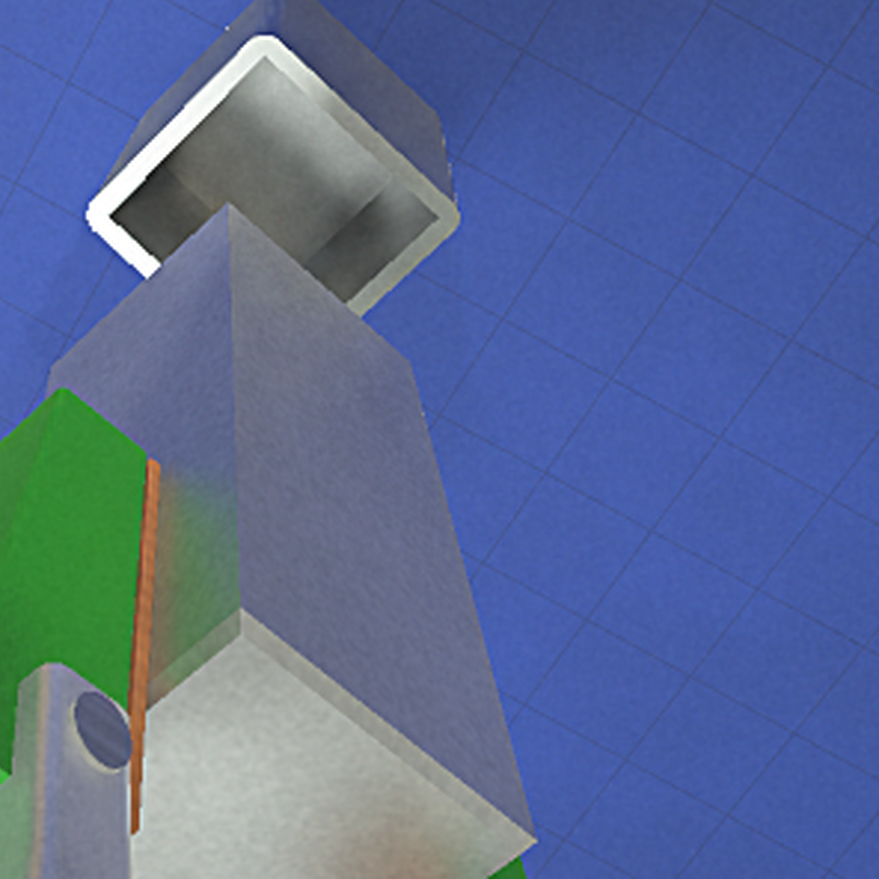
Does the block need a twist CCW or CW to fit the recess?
It needs a 2° twist CCW.
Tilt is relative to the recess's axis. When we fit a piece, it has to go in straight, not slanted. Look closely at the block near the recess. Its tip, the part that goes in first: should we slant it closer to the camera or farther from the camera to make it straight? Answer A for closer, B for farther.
B
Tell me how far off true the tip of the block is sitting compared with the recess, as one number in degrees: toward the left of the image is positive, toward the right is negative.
8°
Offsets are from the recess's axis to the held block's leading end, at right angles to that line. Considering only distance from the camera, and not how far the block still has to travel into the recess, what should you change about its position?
Move it closer to the camera
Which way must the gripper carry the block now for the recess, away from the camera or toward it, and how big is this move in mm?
Toward the camera, 9.6 mm.
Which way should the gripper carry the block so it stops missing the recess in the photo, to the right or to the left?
It should carry it to the right.
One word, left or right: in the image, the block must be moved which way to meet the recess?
right
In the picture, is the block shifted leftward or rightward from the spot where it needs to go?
It's shifted leftward.
